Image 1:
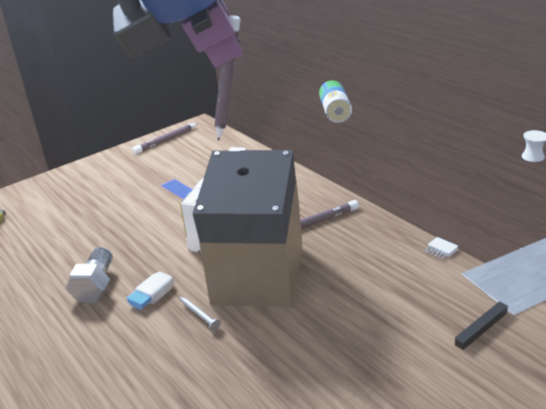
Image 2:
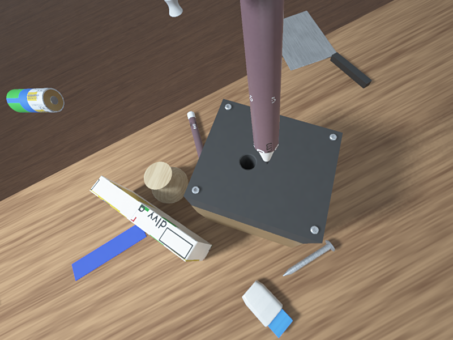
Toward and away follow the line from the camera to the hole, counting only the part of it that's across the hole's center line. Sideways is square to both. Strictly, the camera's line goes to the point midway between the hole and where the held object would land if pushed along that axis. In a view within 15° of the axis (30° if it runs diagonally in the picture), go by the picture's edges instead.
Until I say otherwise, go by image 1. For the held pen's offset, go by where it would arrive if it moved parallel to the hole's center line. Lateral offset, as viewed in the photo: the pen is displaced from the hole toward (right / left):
Left

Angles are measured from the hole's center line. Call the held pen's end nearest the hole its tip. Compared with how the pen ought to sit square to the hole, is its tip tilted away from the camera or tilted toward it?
Toward it

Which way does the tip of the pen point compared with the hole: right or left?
Left

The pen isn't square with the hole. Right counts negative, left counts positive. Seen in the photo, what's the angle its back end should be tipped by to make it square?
17°

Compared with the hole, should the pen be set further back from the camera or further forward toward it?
Further back

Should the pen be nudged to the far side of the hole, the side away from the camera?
Yes
